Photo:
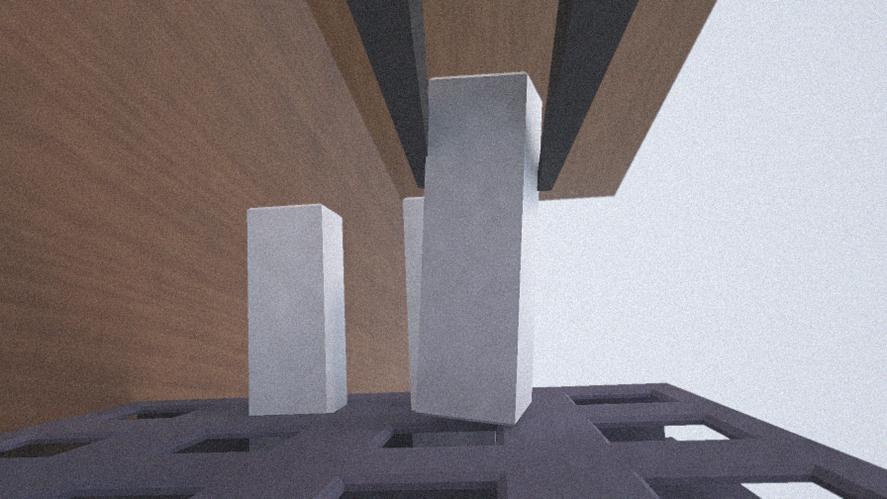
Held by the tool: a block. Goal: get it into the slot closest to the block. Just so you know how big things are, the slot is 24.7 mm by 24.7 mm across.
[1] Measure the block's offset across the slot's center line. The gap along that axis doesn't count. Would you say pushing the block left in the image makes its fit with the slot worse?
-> No
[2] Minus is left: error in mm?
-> 8.6 mm
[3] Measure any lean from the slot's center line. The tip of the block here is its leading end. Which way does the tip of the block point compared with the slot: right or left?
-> Left
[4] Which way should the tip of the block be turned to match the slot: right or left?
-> Right
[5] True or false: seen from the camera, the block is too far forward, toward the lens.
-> False
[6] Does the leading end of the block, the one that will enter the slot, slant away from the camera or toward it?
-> away
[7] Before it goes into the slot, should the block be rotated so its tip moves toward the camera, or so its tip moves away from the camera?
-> It should be rotated so its tip moves toward the camera.
